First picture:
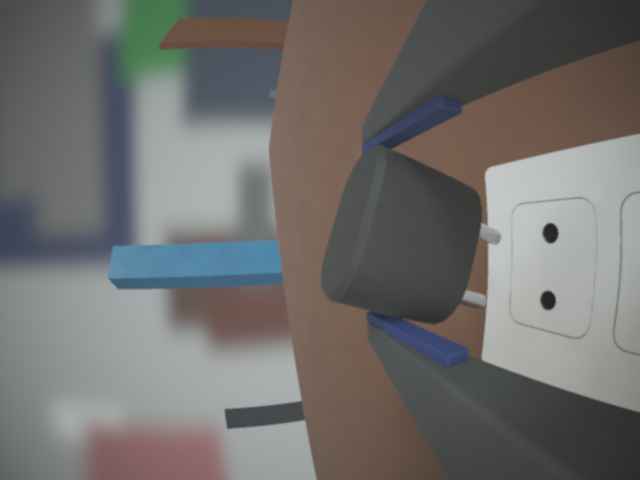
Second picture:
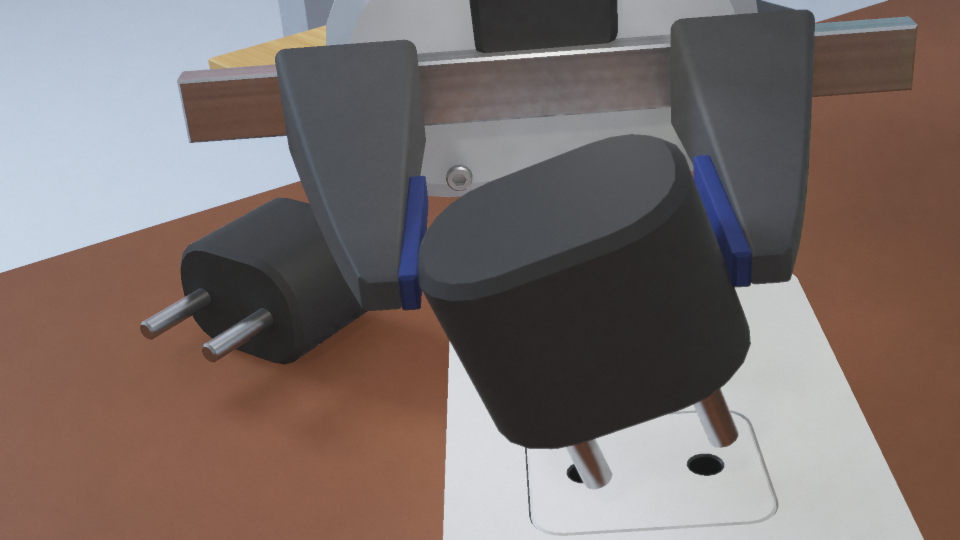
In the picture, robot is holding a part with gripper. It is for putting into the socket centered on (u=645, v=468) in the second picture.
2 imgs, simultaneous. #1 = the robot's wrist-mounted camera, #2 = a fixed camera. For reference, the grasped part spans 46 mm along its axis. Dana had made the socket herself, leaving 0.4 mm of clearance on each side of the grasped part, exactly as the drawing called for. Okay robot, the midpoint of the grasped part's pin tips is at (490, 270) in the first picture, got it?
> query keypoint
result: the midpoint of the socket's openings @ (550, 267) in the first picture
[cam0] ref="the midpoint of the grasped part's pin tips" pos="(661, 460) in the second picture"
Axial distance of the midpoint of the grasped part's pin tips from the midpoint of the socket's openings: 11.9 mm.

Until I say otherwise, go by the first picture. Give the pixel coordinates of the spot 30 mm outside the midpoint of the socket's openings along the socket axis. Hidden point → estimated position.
(484, 280)
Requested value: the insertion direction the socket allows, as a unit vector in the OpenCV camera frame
[0.96, -0.03, 0.28]
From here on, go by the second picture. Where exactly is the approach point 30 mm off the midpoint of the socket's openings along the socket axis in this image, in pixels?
(641, 302)
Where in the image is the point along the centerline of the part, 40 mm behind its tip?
(561, 242)
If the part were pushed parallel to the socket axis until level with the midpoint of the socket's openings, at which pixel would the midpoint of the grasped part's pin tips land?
(662, 525)
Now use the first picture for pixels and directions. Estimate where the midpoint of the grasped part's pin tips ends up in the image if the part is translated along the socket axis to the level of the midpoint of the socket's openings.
(513, 266)
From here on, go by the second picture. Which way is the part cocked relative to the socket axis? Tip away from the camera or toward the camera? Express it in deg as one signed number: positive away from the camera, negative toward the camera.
7
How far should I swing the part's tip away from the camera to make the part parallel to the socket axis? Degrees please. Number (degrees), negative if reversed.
-7
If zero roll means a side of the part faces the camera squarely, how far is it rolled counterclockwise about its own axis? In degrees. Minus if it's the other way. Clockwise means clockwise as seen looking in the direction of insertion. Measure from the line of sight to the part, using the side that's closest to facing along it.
-8
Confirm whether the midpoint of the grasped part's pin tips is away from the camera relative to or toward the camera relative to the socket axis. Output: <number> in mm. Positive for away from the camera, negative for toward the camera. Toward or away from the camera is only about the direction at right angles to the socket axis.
-14
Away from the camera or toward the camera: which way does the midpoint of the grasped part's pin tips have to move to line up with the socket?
away
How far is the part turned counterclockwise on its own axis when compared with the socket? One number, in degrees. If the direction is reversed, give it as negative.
0
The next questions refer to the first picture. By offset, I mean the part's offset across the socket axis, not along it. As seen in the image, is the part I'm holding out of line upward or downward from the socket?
upward
